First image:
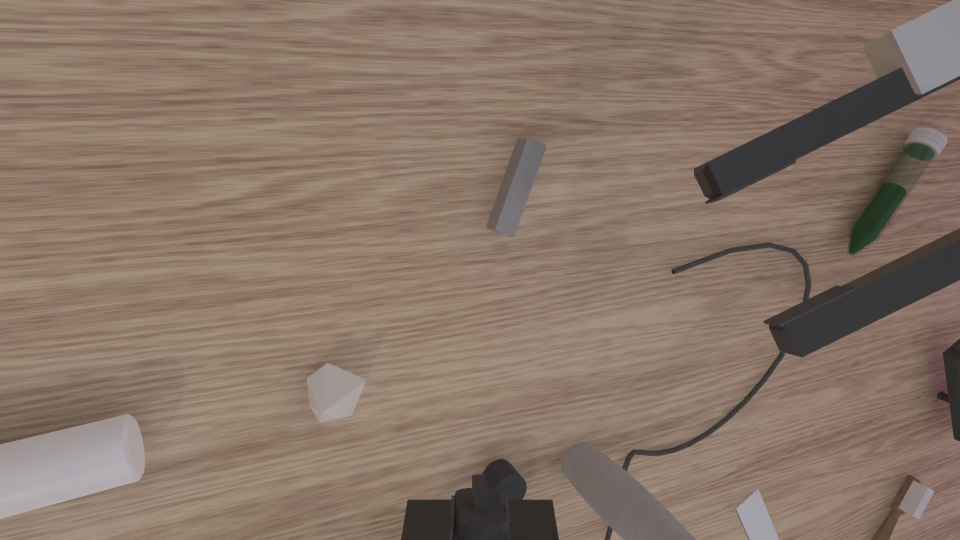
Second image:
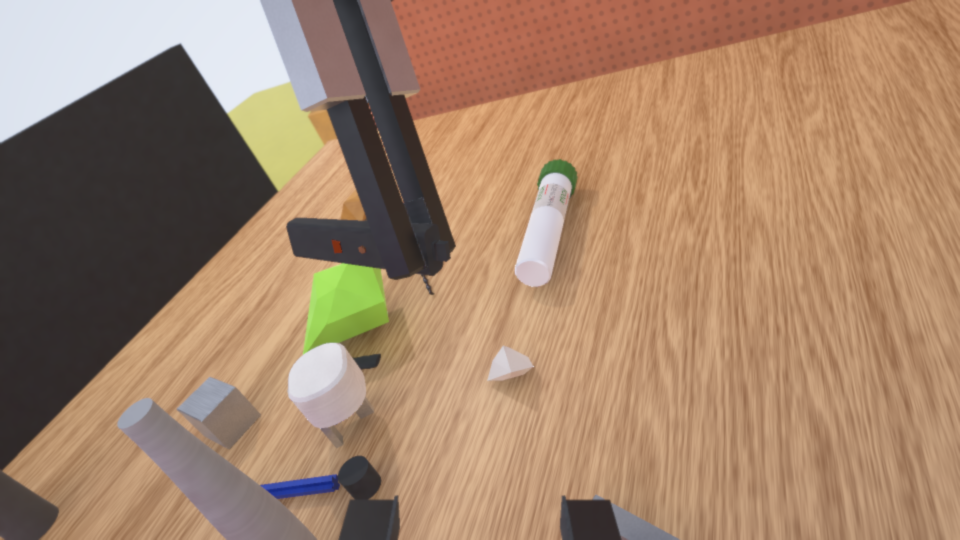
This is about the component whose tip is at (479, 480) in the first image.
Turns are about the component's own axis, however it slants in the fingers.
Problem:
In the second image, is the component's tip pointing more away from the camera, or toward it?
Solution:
Toward

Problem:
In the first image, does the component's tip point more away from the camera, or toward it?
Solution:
Toward
